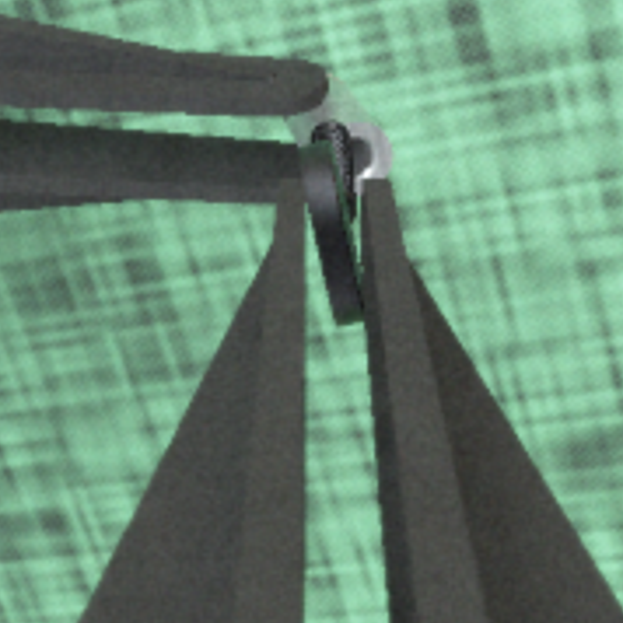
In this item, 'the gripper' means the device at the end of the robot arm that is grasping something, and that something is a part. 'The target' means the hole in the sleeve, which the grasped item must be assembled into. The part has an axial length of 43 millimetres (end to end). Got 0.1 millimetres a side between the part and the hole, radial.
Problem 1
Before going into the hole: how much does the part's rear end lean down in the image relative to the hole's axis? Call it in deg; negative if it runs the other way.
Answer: -4
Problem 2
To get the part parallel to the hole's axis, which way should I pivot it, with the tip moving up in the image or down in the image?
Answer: up
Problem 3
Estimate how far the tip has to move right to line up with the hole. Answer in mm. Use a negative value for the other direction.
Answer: +5.7
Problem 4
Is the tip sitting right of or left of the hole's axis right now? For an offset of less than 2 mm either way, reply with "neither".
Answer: left
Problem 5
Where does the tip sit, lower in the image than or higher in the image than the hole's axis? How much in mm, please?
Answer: higher, 6.8 mm
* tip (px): (330, 139)
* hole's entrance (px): (354, 159)
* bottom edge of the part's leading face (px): (330, 158)
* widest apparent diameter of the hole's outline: 41 px
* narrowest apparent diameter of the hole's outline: 37 px
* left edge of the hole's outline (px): (334, 161)
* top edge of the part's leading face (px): (330, 119)
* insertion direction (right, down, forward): [-0.25, -0.31, 0.92]
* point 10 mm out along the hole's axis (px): (373, 186)
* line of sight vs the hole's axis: 28°
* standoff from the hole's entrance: 7.4 mm
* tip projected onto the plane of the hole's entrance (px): (317, 120)
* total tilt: 14°
